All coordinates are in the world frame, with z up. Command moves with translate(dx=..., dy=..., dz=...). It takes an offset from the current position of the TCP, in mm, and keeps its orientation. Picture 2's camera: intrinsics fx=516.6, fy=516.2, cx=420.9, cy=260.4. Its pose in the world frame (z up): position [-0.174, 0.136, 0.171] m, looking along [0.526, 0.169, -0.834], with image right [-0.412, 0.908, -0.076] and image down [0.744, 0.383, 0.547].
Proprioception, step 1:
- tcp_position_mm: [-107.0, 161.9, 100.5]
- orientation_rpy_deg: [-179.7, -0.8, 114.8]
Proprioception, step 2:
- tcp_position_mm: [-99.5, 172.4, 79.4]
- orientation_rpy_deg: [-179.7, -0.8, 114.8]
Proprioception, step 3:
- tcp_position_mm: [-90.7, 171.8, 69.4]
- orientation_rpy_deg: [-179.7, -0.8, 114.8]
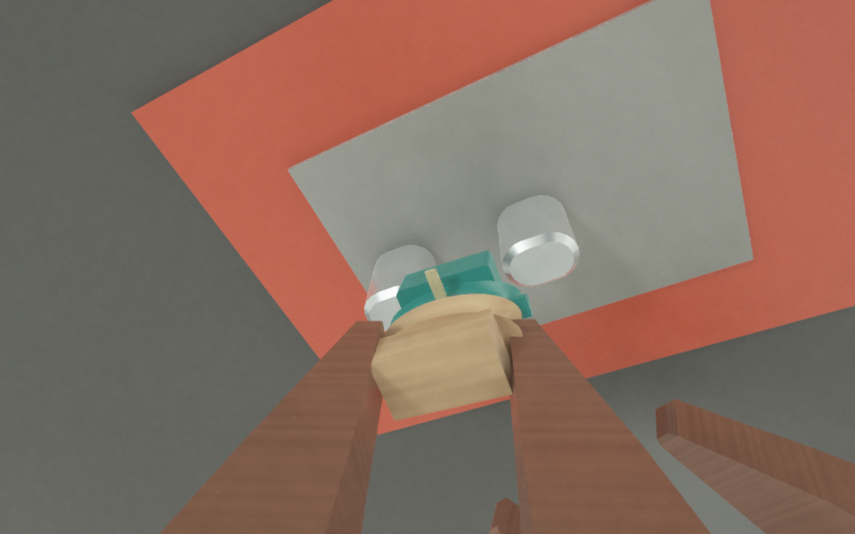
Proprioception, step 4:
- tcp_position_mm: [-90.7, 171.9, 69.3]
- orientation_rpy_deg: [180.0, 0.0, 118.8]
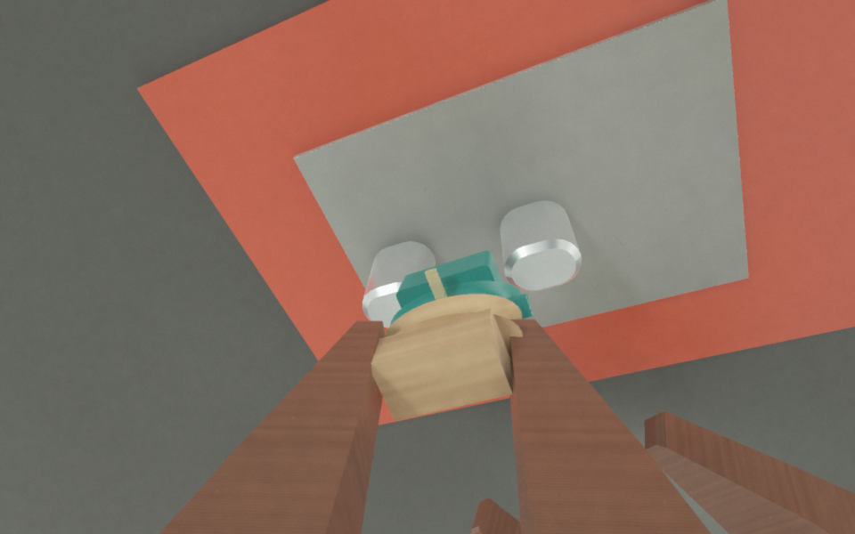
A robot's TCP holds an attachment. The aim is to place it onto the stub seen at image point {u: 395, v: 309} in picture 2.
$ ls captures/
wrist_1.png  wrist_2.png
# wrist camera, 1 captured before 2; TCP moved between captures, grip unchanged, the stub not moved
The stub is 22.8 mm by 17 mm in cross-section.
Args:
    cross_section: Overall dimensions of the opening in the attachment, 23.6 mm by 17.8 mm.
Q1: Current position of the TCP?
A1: [-90.7, 171.9, 69.3]

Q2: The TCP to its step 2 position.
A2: translate(dx=-8.8, dy=0.5, dz=10.1)
